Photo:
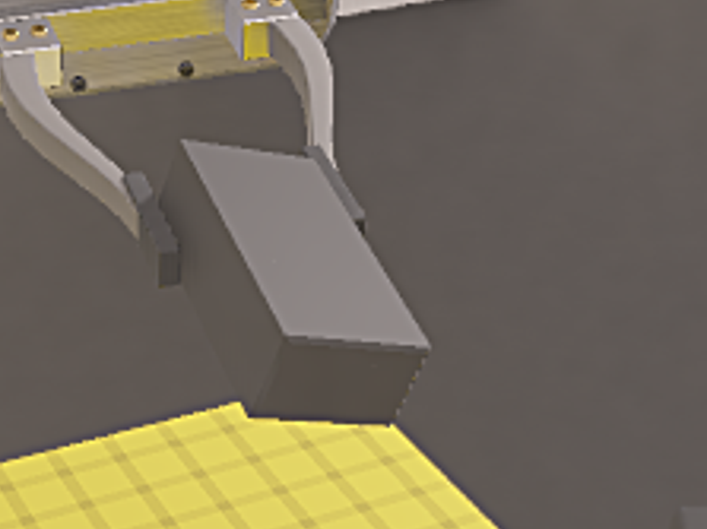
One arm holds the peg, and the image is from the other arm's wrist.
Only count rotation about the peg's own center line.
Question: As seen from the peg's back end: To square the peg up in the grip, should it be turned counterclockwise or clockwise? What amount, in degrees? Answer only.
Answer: Clockwise, 18 deg
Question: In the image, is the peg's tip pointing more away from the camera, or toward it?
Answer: Toward
